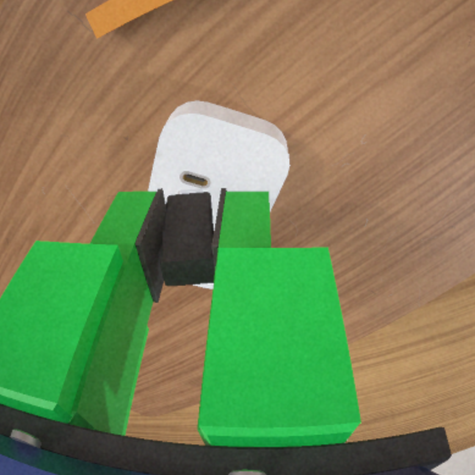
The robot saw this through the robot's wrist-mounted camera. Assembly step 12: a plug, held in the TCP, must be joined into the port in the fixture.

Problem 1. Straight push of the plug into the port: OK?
No. Tilt the plug's rear end 6.9 degrees left and 5.0 degrees away from the camera, pivoting on its tip. Turn it 19.7 degrees clockwise, as seen from its rear end. Move the plug 0.1 cm right and 0.2 cm away from the camera. Then push it straight in.
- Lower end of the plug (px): (190, 192)
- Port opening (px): (195, 179)
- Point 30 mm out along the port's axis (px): (180, 237)
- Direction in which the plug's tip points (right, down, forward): [-0.16, -0.52, 0.84]
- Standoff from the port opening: 1.0 cm
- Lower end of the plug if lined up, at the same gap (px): (190, 196)
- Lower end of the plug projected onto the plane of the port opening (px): (194, 175)
